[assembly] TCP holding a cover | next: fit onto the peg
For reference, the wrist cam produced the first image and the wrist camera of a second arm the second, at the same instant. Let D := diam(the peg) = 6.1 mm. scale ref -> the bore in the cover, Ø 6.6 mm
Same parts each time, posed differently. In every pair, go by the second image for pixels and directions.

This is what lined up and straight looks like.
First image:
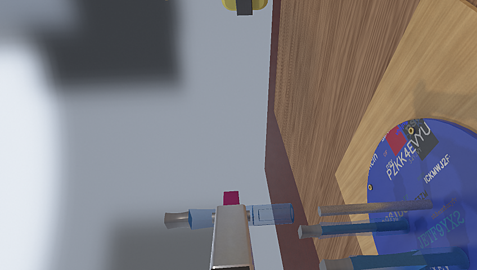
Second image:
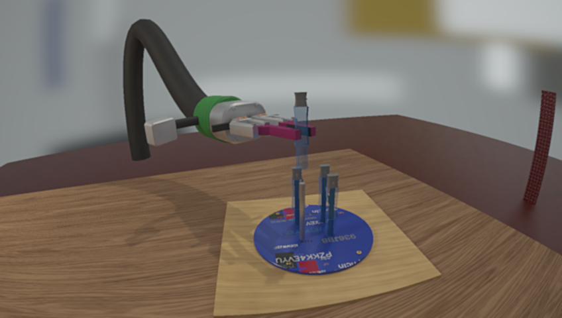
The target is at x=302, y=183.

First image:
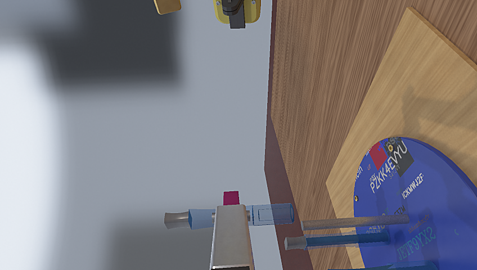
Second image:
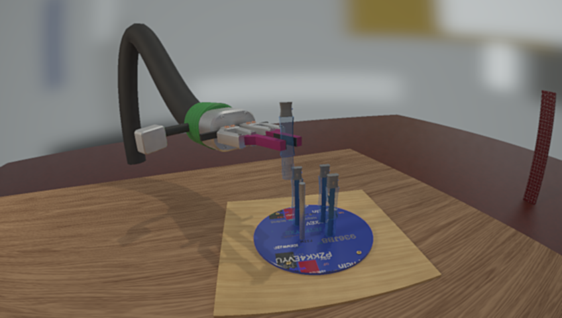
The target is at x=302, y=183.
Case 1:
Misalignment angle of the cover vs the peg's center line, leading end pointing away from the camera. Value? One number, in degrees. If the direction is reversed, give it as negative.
0
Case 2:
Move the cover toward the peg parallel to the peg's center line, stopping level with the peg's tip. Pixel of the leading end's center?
x=288, y=185

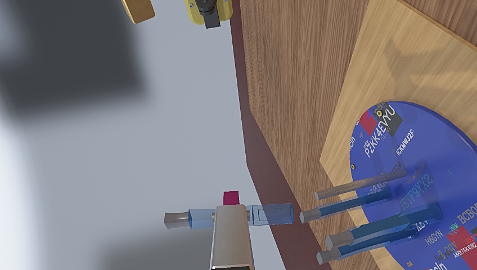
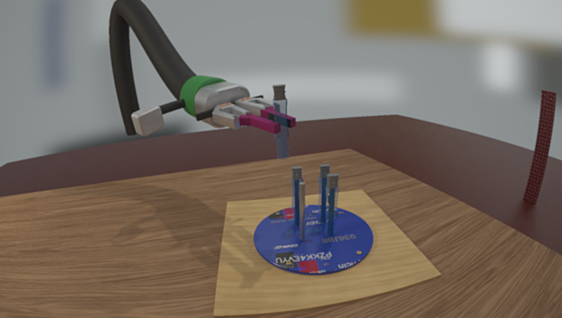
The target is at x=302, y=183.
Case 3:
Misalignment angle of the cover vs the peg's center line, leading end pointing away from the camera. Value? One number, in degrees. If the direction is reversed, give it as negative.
11
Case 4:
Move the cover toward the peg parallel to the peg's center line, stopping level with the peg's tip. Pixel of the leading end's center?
x=284, y=179

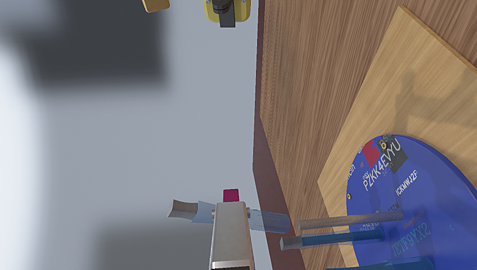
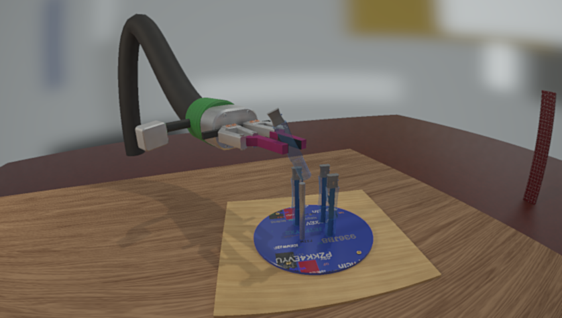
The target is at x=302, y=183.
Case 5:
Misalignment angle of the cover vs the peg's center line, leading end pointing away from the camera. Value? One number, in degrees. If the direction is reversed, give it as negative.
7
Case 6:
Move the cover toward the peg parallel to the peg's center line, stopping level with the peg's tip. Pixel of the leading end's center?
x=306, y=184

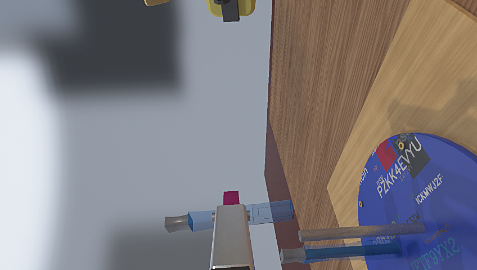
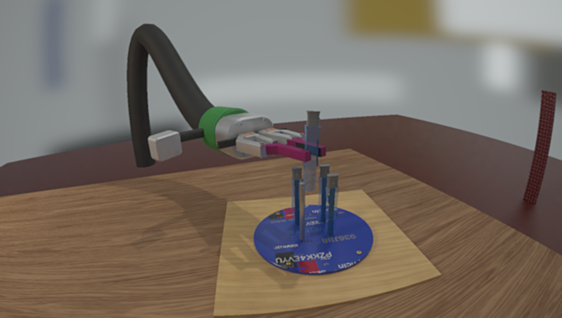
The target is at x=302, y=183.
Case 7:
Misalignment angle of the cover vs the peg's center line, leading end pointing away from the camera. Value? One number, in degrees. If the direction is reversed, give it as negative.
-2
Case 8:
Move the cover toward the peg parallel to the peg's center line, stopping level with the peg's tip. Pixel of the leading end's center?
x=308, y=189

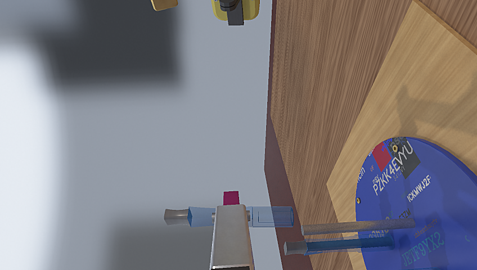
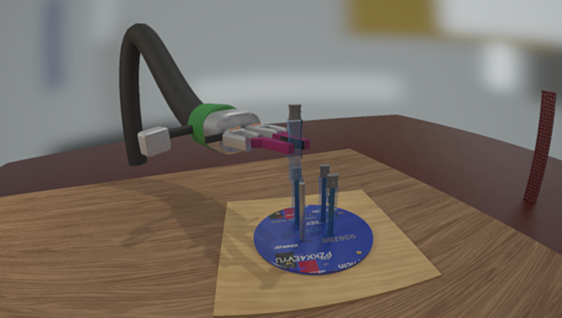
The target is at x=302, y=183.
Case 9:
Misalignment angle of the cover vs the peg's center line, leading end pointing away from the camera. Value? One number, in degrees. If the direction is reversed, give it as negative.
4
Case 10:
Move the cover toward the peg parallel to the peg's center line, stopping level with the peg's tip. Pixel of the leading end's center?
x=295, y=186
